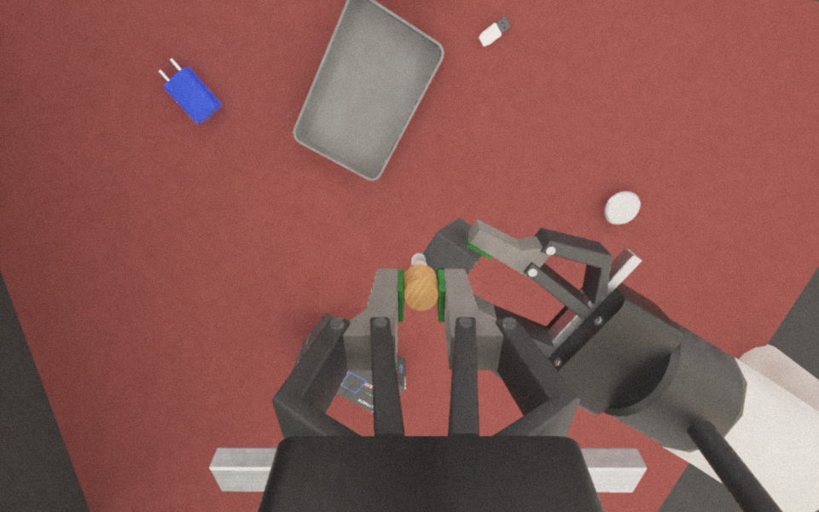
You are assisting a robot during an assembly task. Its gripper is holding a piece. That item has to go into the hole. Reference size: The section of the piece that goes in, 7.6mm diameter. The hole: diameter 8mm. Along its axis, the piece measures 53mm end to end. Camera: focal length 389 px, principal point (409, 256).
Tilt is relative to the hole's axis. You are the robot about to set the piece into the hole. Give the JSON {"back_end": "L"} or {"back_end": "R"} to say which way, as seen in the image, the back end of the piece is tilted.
{"back_end": "R"}
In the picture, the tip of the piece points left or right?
left
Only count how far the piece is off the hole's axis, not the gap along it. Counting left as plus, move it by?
-12.7 mm
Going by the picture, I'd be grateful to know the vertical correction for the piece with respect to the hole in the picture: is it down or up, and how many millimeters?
Down, 7.9 mm
